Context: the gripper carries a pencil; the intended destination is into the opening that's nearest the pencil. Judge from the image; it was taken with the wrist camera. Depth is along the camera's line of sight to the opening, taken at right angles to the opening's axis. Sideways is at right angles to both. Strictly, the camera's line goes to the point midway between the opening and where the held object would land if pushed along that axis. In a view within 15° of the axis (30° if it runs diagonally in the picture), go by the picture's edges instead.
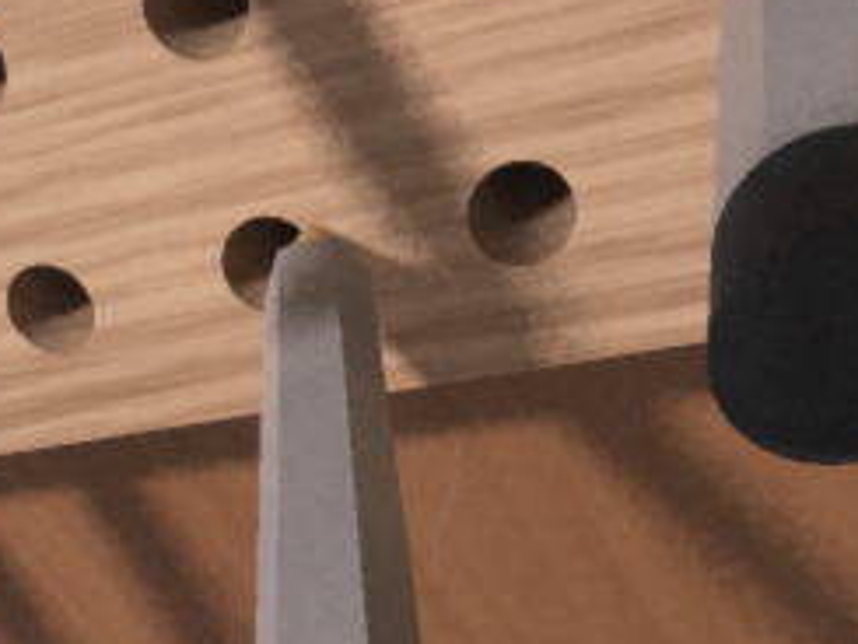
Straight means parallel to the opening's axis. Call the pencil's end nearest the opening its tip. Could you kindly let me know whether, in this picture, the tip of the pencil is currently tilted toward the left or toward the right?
The tip is tilted toward the left.
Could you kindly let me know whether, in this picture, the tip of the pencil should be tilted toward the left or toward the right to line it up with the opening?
The tip should be tilted toward the right.
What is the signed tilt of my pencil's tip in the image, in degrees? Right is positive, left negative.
-9°
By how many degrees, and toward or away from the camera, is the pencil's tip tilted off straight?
10 degrees, away from the camera.
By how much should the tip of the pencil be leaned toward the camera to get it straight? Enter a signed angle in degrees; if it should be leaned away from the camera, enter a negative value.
10°
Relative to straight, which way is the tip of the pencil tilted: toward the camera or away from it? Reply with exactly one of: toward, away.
away
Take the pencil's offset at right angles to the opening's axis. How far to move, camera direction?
6.1 mm away from the camera.
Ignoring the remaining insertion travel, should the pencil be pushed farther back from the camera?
Yes.
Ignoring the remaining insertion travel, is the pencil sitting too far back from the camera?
No.
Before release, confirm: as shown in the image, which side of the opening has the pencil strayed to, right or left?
Right
